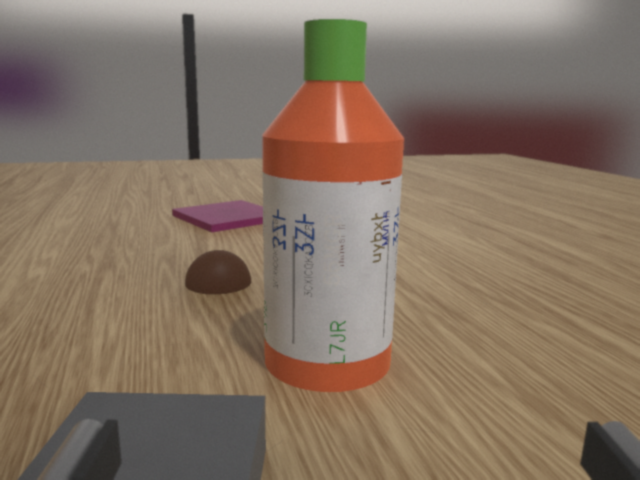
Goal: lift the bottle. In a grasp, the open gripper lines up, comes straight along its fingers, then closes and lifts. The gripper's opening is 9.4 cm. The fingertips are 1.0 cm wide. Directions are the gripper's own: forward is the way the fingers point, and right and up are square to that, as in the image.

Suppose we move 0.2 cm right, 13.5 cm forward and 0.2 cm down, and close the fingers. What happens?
It slips out as the fingers close.
